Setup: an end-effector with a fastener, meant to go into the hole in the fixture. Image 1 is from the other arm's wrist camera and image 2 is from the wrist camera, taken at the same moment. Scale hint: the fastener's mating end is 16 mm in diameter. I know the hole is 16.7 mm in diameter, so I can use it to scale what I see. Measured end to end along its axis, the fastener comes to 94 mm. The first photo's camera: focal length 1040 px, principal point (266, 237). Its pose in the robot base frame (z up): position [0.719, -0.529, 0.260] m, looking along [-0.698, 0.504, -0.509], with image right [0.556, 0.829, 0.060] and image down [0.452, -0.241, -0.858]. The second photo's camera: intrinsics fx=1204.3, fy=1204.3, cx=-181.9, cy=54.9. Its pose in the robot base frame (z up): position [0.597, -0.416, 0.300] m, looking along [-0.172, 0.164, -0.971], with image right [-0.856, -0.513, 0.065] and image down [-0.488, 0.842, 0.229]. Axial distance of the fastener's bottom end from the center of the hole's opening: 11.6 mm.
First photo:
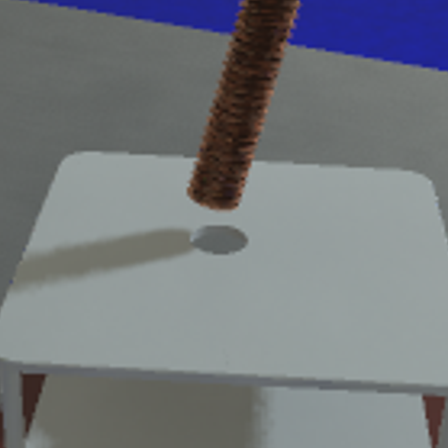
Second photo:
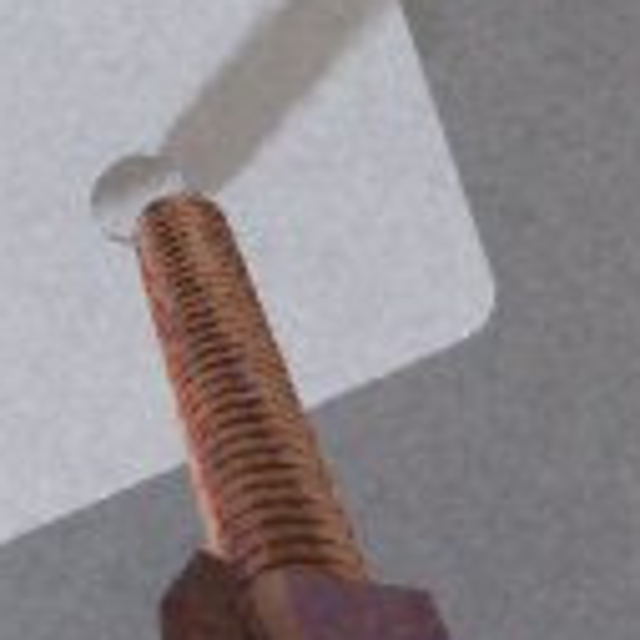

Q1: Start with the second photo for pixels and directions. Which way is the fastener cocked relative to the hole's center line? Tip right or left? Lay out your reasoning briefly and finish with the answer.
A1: Tip at (179, 231)
50 mm back along its center line: (247, 442)
If it were straight, that would be at (321, 379)
The difference has a component of 62.1 px left
At about 7.71 px/mm, that's 62.1 / 7.71 = 8.1 mm
Its tail end leans asin(8.1 / 50) = 9° that way, so its tip points right
Answer: right
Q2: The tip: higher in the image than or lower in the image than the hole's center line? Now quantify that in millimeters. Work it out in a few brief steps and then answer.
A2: Tip at (179, 231), hole at (137, 199)
Gap along the axis ≈ 11.6 mm
Pushed straight in, it lands at (155, 206)
Its miss has a component of 7.3 px toward the bottom of the picture
Scale that way ≈ 5.43 px/mm
Offset = 7.3 / 5.43 = 1.3 mm
Answer: 1.3 mm lower
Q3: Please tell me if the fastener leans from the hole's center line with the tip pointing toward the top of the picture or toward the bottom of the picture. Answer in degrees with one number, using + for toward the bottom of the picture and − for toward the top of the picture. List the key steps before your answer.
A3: Tip at (179, 231)
50 mm back along its center line: (247, 442)
If it were straight, that would be at (321, 379)
The difference has a component of 67.0 px toward the bottom of the picture
At about 7.2 px/mm, that's 67.0 / 7.2 = 9.3 mm
Its tail end leans asin(9.3 / 50) = 11° that way, so its tip points toward the top of the picture
Answer: -11
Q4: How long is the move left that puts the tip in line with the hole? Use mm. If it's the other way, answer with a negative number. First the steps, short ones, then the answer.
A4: Tip at (179, 231), hole at (137, 199)
Gap along the axis ≈ 11.6 mm
Pushed straight in, it lands at (155, 206)
Its miss has a component of 18.7 px right
Scale that way ≈ 5.62 px/mm
Offset = 18.7 / 5.62 = 3.3 mm
Answer: 3.3
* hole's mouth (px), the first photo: (219, 239)
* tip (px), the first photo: (212, 199)
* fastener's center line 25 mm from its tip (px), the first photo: (236, 119)
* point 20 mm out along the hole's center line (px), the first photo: (221, 178)
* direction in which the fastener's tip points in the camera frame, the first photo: [-0.28, 0.87, 0.40]
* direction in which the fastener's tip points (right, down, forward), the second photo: [0.10, -0.41, 0.91]
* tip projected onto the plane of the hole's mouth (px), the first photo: (211, 234)
